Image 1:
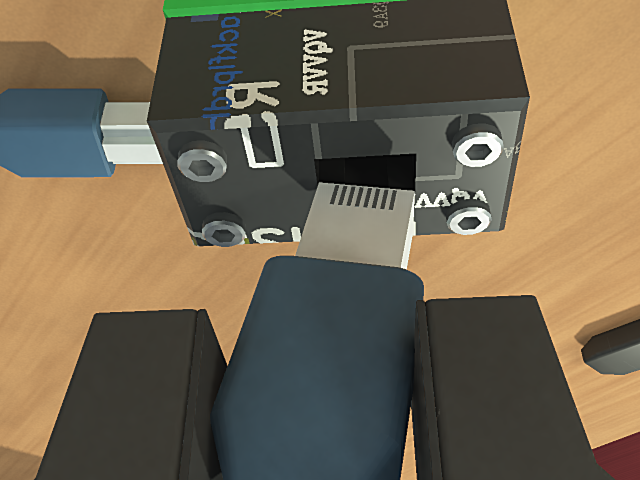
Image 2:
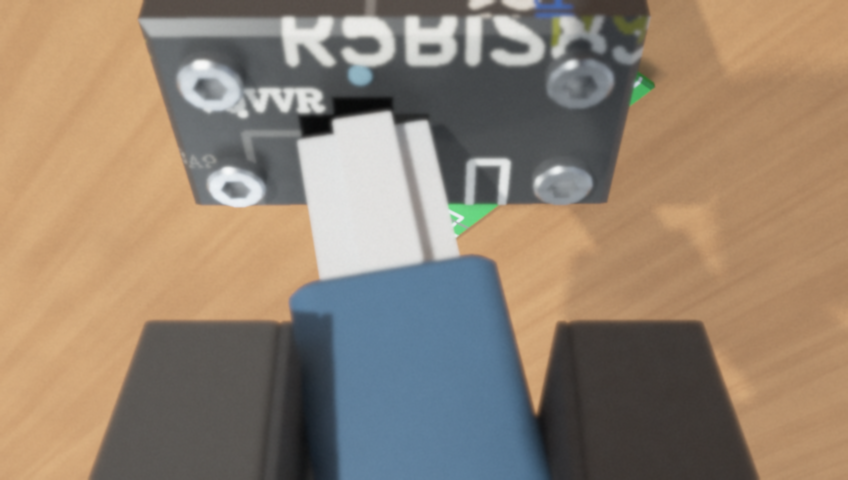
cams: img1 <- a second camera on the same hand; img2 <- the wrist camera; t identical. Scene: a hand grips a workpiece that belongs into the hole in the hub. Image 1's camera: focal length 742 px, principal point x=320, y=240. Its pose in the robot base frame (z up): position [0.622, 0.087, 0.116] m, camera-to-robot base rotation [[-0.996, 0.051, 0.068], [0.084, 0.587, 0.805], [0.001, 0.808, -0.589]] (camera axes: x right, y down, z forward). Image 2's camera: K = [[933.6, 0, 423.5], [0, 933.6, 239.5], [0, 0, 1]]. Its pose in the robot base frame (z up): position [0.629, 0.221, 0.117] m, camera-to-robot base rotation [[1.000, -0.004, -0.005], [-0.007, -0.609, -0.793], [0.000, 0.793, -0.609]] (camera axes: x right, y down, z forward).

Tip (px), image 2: x=363, y=149
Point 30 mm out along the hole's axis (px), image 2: x=350, y=428
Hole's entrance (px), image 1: x=366, y=176
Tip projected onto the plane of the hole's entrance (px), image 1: x=366, y=187
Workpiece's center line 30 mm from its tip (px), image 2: x=428, y=469
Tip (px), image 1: x=367, y=205
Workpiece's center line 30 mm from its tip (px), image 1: x=315, y=413
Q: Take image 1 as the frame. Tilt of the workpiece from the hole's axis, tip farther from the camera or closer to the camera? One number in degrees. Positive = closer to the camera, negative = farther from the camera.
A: -10.1
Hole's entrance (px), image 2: x=365, y=140
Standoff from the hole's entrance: 3.0 mm
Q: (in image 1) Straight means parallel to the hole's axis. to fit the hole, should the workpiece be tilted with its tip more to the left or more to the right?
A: left
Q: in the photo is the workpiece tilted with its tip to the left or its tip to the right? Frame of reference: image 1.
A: right
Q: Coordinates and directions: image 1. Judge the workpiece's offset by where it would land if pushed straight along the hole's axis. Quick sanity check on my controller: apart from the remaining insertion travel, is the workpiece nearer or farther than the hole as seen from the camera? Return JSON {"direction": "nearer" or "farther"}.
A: {"direction": "farther"}
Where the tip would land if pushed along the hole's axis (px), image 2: x=365, y=125
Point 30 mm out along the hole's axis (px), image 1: x=377, y=404
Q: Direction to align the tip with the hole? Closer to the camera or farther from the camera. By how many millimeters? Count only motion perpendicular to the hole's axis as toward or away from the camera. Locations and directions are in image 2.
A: Farther, 2.1 mm
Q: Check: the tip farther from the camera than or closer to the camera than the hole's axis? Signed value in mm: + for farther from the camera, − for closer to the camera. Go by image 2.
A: -2.1
